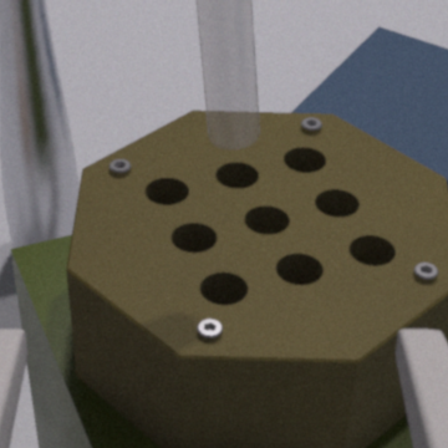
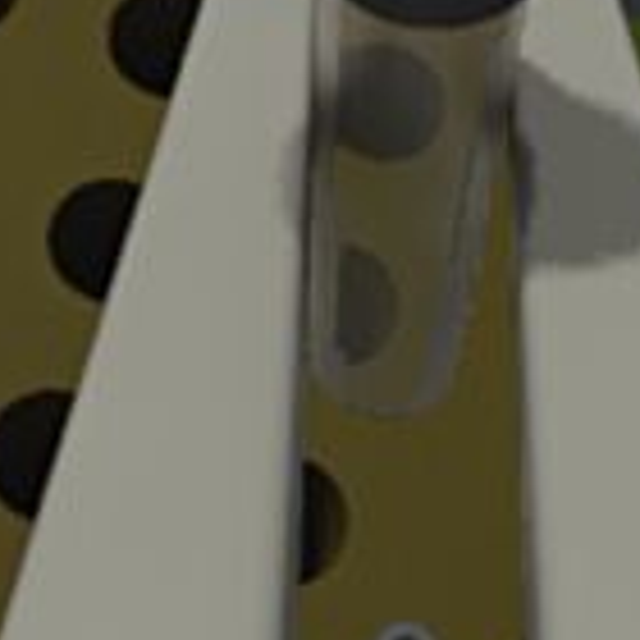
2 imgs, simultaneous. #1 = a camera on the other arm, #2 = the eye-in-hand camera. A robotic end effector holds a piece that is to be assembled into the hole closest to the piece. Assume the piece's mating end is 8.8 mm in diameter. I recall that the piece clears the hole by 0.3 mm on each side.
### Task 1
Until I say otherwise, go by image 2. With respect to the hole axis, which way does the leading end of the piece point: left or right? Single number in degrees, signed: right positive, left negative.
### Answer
10
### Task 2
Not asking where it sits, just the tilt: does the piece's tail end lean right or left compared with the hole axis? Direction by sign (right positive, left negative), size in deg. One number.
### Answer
-10
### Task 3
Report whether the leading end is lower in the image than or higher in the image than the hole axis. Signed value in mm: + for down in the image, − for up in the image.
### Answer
-1.0
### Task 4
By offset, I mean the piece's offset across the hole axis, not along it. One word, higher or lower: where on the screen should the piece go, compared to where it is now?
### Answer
lower
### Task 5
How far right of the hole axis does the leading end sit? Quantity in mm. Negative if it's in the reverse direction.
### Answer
0.0
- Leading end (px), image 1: [234, 138]
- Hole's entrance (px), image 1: [224, 288]
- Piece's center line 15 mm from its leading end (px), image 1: [228, 55]
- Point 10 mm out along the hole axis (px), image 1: [225, 248]
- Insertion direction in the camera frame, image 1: [-0.02, 0.70, 0.71]
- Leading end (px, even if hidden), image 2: [383, 348]
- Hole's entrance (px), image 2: [281, 519]
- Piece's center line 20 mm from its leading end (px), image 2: [397, 227]
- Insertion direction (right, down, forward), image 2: [-0.21, 0.41, 0.89]
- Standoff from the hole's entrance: 34.2 mm
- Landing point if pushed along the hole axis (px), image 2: [281, 504]
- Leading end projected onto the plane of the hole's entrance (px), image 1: [228, 286]
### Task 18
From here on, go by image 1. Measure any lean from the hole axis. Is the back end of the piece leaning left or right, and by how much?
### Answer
Left, 6°
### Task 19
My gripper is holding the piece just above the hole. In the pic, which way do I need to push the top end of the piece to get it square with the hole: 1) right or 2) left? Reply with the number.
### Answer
1
